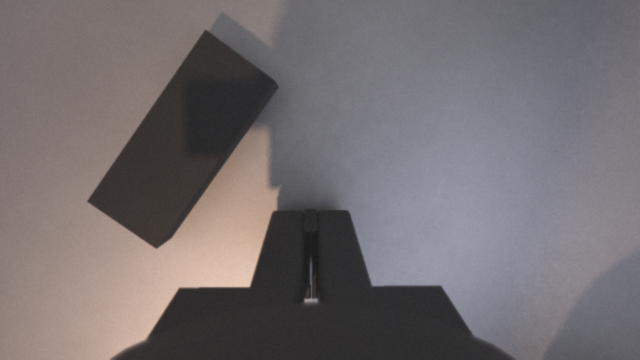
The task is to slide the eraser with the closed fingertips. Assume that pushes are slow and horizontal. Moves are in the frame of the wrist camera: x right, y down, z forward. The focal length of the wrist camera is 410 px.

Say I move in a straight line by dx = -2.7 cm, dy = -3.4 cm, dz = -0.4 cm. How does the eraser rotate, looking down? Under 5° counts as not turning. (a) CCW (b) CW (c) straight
a

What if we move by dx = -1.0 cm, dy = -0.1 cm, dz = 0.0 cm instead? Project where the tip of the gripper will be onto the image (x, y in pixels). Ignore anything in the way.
(277, 236)
